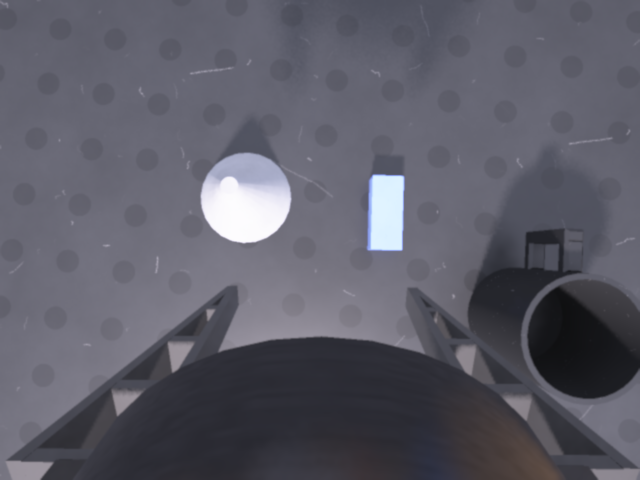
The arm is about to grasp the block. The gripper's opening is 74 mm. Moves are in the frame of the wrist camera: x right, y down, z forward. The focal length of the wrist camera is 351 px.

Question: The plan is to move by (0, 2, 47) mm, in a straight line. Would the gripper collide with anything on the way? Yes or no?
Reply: No

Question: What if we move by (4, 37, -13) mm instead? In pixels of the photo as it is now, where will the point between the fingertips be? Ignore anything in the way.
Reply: (331, 393)

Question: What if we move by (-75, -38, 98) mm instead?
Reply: (217, 222)

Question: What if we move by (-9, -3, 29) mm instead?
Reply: (305, 281)

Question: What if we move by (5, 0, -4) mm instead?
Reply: (334, 297)
